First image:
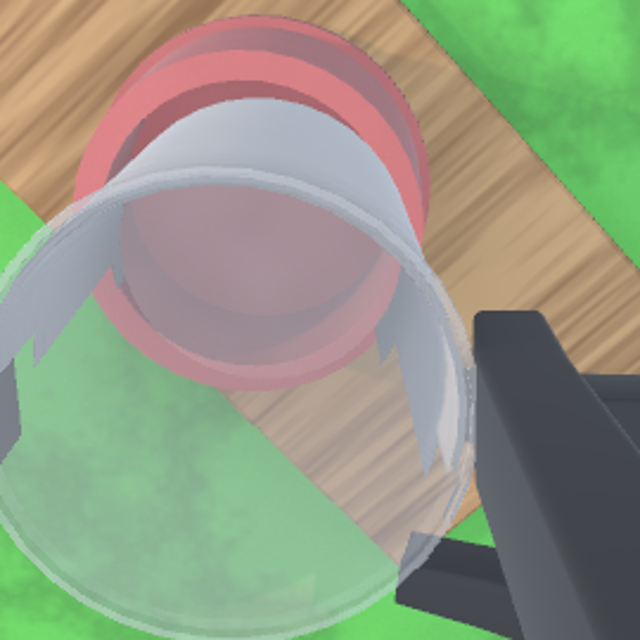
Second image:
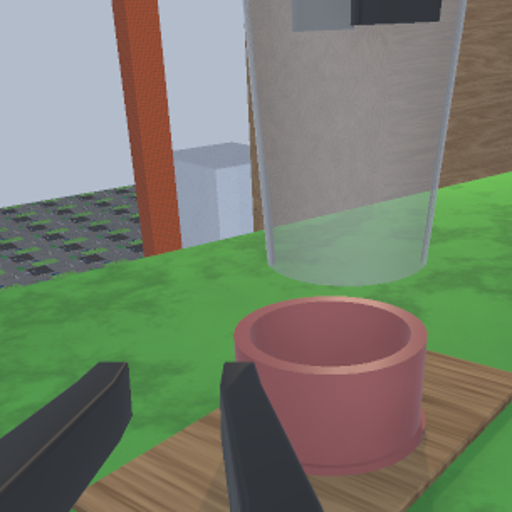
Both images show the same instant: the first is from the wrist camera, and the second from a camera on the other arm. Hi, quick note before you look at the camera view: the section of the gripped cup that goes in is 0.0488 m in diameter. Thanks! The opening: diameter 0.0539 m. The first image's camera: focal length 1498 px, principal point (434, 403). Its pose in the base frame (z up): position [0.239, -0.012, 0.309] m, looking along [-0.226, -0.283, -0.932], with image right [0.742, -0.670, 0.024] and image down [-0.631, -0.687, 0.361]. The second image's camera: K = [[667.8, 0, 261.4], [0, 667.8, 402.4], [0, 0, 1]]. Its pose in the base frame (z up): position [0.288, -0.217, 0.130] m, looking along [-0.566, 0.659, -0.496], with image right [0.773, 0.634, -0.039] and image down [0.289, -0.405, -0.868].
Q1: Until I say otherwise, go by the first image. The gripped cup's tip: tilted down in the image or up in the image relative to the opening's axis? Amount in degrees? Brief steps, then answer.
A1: Tip at (262, 245)
50 mm back along its center line: (241, 343)
If it were straight, that would be at (231, 342)
The difference has a component of 1.2 px down in the image
At about 7.0 px/mm, that's 1.2 / 7.0 = 0.2 mm
Its rear end leans asin(0.2 / 50) = 0° that way
Final answer: 0°
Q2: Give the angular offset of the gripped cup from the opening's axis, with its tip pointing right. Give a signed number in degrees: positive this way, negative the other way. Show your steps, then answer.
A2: Tip at (262, 245)
50 mm back along its center line: (241, 343)
If it were straight, that would be at (231, 342)
The difference has a component of 9.5 px right
At about 7.4 px/mm, that's 9.5 / 7.4 = 1.3 mm
Its rear end leans asin(1.3 / 50) = 1° that way, so its tip points left
Final answer: -1
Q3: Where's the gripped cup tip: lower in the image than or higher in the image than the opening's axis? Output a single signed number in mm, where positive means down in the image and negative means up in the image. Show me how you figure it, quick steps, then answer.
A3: Tip at (262, 245), opening at (248, 227)
Gap along the axis ≈ 26.4 mm
Pushed straight in, it lands at (274, 207)
Its miss has a component of 20.6 px up in the image
Scale that way ≈ 5.34 px/mm
Offset = 20.6 / 5.34 = 3.9 mm
Final answer: -3.9
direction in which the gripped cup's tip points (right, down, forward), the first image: [-0.05, -0.36, 0.93]
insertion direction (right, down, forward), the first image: [-0.02, -0.36, 0.93]
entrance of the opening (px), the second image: (329, 330)
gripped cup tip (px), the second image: (346, 257)
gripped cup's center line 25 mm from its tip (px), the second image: (348, 173)
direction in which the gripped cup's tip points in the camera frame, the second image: [0.04, 0.85, 0.52]
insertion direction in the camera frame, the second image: [0.04, 0.87, 0.50]
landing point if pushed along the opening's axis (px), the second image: (344, 335)
